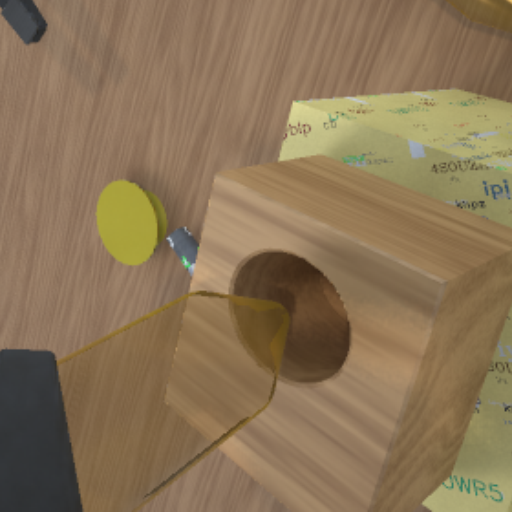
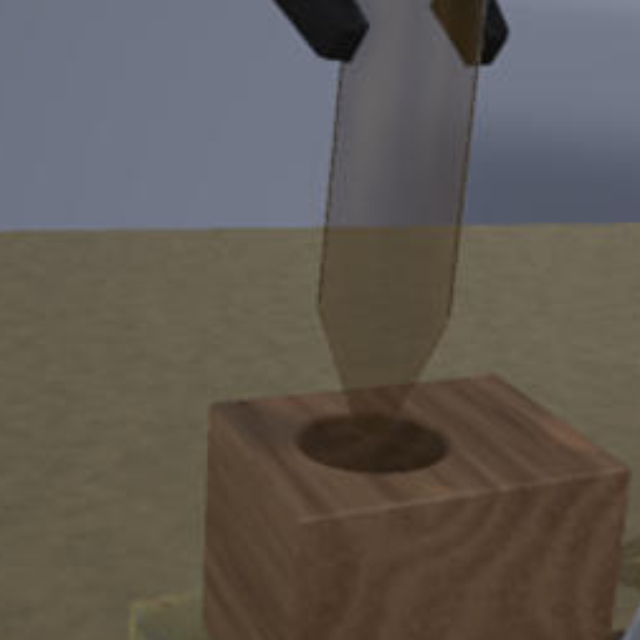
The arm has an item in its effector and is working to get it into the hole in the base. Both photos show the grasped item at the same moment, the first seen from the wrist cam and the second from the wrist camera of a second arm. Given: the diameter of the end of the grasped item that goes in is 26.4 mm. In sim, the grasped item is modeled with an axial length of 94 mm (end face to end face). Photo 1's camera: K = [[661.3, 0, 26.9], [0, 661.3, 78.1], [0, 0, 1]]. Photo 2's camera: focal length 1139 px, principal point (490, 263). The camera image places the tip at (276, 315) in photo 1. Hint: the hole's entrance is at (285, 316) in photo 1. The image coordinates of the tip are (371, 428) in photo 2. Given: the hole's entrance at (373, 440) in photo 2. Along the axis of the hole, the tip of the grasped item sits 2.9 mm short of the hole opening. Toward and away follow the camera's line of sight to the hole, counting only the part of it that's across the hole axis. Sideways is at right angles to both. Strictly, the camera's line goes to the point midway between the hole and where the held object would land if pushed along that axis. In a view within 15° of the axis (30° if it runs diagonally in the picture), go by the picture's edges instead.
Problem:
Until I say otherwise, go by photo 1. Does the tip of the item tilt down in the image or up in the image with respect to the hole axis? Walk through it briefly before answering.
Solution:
Tip at (276, 315)
50 mm back along its center line: (136, 405)
If it were straight, that would be at (125, 378)
The difference has a component of 28.9 px down in the image
At about 5.97 px/mm, that's 28.9 / 5.97 = 4.8 mm
Its back end leans asin(4.8 / 50) = 6° that way, so its tip points up in the image
Final answer: up

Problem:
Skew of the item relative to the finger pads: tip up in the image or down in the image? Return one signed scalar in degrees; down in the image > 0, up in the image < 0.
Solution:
-5
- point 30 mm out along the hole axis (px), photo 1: (204, 351)
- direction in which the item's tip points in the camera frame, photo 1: [0.76, -0.11, 0.64]
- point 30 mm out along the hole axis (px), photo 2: (383, 297)
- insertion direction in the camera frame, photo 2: [-0.09, 0.97, 0.24]
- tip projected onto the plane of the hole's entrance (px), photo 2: (371, 441)
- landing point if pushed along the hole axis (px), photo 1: (283, 312)

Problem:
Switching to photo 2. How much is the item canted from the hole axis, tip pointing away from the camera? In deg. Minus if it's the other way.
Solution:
-5

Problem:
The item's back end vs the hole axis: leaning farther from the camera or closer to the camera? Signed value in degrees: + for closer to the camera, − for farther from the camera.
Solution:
-5
